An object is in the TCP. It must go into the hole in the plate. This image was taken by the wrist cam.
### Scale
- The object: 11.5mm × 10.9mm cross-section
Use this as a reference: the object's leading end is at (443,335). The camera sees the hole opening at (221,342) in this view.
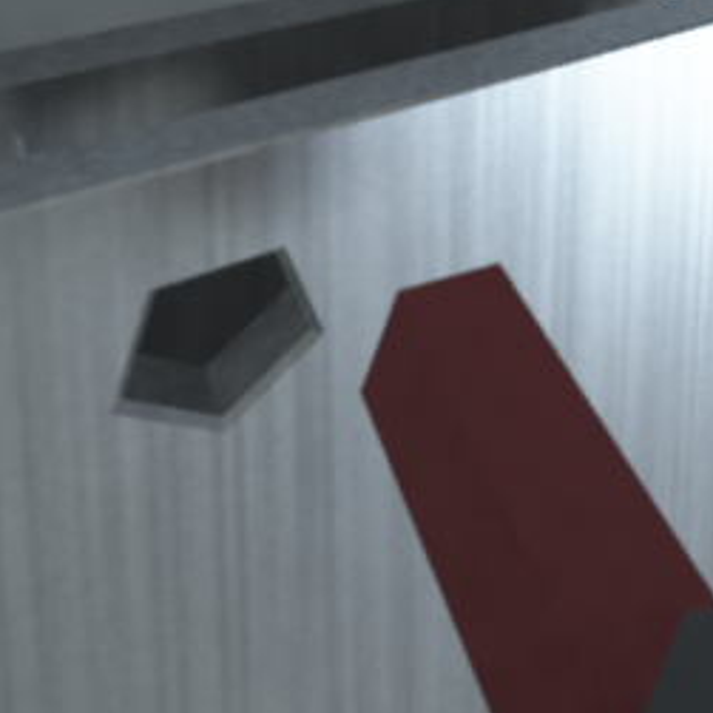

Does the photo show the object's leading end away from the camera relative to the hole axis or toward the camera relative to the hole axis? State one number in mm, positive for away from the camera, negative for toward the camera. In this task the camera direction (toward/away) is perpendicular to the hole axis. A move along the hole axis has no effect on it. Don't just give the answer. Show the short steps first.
Tip at (443,335), hole at (221,342)
Gap along the axis ≈ 14.0 mm
Pushed straight in, it lands at (375,227)
Its miss has a component of 13.9 px toward the camera
Scale that way ≈ 10.52 px/mm
Offset = 13.9 / 10.52 = 1.3 mm
Answer: -1.3

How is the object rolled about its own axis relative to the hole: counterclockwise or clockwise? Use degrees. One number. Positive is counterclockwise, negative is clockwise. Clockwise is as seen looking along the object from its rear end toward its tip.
-3

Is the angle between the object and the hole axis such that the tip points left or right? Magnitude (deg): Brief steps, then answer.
Tip at (443,335)
20 mm back along its center line: (560,557)
If it were straight, that would be at (579,553)
The difference has a component of 19.9 px left
At about 20.49 px/mm, that's 19.9 / 20.49 = 1.0 mm
Its rear end leans asin(1.0 / 20) = 3° that way, so its tip points right
Answer: Right, 3°

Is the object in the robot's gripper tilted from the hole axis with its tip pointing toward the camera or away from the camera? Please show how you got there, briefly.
If it were straight, the object would be seen about 44° from end-on
It's seen about 41° from end-on
Its rear end leans 44 - 41 = 3° toward the camera, so its tip points away from the camera
Answer: Away
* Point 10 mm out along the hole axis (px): (256,434)
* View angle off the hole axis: 39°
